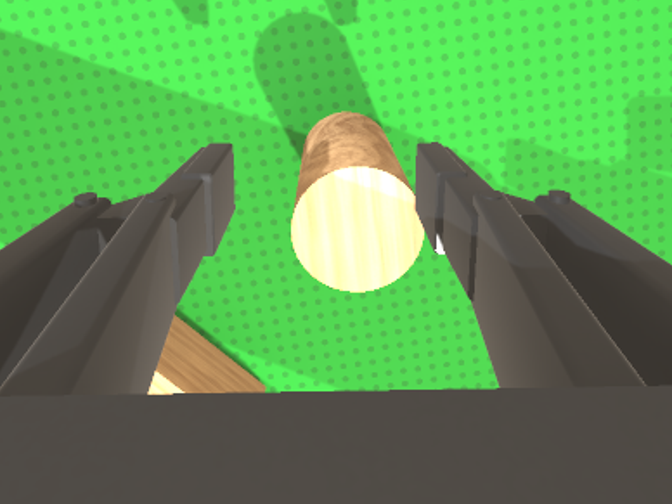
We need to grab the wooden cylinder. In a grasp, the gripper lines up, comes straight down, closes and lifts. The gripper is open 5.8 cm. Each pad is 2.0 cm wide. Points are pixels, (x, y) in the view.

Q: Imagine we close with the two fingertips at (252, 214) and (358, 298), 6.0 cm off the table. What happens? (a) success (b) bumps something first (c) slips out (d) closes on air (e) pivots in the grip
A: c
